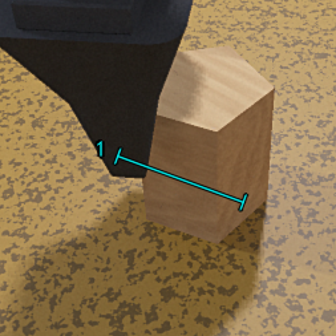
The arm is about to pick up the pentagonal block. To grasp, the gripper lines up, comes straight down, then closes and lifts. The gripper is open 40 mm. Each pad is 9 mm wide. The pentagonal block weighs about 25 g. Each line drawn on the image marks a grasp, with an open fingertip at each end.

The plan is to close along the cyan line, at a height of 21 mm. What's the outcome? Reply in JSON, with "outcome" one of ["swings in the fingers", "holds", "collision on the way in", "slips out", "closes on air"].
{"outcome": "holds"}
